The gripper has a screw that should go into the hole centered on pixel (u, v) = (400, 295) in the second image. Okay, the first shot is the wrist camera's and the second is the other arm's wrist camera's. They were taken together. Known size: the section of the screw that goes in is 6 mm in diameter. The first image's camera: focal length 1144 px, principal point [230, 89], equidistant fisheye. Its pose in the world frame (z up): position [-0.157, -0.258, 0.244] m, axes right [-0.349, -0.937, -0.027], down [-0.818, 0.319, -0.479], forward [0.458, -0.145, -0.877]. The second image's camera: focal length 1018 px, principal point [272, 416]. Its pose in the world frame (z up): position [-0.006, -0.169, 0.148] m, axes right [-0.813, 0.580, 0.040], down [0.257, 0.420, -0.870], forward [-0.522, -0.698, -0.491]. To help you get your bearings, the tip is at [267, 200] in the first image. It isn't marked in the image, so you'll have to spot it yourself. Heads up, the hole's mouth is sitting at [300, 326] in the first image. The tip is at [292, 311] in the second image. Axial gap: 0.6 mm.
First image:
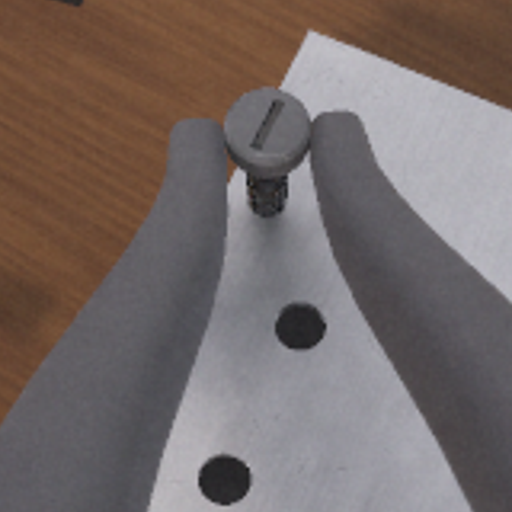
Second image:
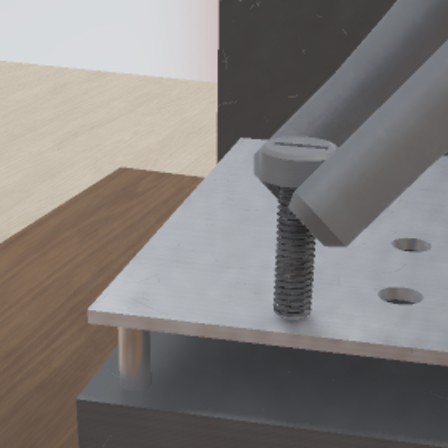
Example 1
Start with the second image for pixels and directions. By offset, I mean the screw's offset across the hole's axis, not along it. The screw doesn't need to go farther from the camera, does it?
Yes, it does.

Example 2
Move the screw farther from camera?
Yes

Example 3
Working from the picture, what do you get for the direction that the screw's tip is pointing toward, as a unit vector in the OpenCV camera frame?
[-0.04, 0.87, 0.49]

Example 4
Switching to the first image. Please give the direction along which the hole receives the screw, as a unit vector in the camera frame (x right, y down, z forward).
[0.03, 0.48, 0.88]

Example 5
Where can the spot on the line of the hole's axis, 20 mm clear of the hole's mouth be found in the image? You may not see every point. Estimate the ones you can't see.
[304, 281]

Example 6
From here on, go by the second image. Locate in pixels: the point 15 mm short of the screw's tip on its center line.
[297, 217]

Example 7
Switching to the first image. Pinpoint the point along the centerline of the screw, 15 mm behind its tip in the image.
[267, 158]

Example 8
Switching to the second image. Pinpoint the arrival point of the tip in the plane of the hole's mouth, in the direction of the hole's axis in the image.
[291, 315]

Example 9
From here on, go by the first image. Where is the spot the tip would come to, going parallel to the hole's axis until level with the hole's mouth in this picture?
[267, 202]
